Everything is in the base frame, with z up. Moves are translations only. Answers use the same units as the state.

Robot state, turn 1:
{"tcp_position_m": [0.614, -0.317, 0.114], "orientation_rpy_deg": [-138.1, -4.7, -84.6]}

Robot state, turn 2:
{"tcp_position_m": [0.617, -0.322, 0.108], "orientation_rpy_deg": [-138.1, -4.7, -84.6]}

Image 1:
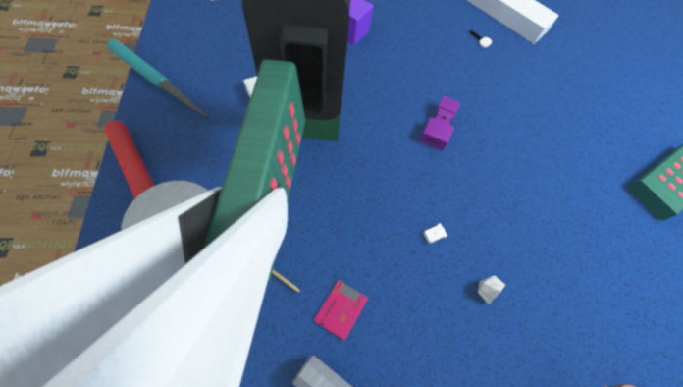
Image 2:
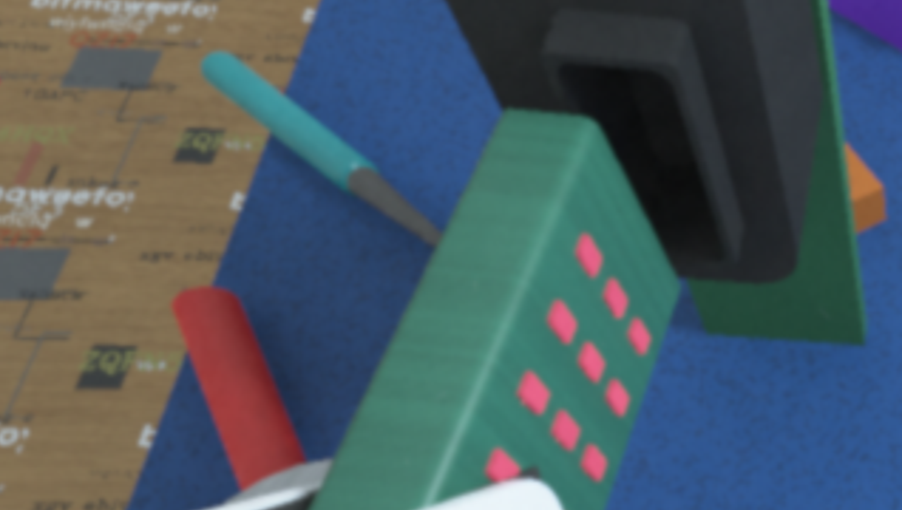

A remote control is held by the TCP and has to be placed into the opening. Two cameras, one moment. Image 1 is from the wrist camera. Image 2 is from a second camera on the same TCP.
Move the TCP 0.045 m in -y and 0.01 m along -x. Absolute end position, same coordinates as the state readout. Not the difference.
[0.607, -0.367, 0.108]
